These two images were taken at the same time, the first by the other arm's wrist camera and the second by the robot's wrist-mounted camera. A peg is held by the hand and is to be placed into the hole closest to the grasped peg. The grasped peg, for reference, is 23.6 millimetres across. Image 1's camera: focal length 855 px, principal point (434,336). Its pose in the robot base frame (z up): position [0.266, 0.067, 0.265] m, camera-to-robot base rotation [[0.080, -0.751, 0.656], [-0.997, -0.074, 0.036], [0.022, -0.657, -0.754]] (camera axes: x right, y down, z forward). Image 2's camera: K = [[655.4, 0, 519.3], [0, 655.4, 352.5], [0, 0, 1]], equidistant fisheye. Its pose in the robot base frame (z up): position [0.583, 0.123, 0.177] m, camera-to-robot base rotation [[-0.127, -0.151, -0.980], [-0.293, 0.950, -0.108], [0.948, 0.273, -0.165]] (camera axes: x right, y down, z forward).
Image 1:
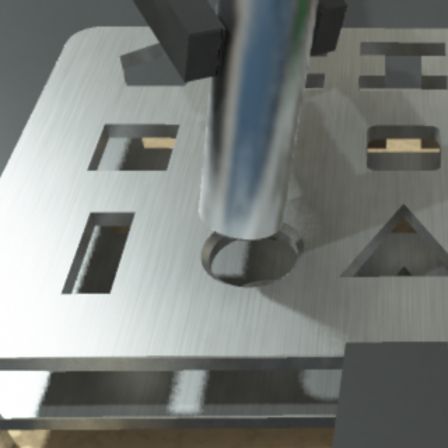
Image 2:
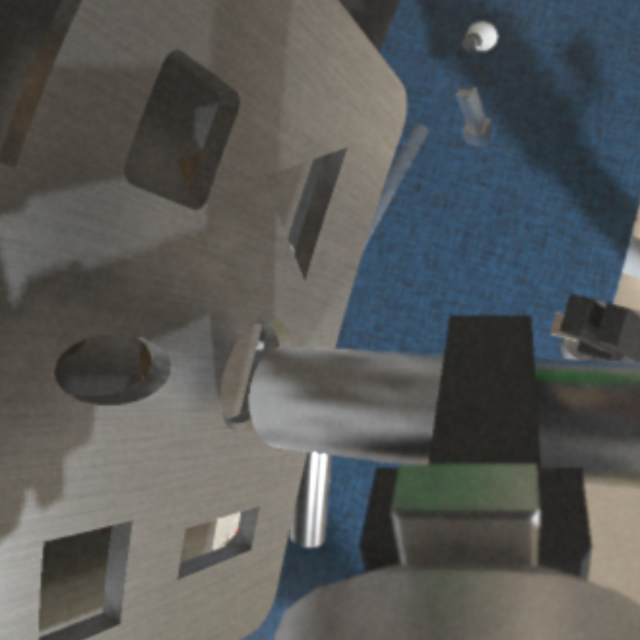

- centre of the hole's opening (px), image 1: (252,251)
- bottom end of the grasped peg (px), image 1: (241,221)
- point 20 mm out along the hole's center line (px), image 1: (242,197)
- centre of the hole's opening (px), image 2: (257,376)
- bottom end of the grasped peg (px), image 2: (275,396)
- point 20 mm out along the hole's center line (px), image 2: (326,400)
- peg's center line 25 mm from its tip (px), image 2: (364,404)
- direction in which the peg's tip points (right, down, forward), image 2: [-0.95, -0.04, 0.31]
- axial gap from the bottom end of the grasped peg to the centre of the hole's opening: 8.5 mm
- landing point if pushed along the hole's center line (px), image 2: (247,385)
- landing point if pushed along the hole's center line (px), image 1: (245,243)

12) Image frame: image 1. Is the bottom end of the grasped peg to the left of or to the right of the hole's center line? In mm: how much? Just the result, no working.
left, 1.6 mm

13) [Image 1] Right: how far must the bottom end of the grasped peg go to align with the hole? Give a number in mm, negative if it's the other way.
1.6

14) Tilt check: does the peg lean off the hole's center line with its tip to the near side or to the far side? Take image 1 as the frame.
near side

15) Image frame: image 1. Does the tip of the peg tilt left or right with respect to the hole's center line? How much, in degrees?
left, 15°

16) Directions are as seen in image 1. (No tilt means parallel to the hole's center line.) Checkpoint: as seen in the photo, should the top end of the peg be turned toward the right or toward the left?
left

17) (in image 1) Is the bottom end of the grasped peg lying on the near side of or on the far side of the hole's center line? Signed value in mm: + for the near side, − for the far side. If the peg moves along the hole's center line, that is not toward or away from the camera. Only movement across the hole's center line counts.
-4.0
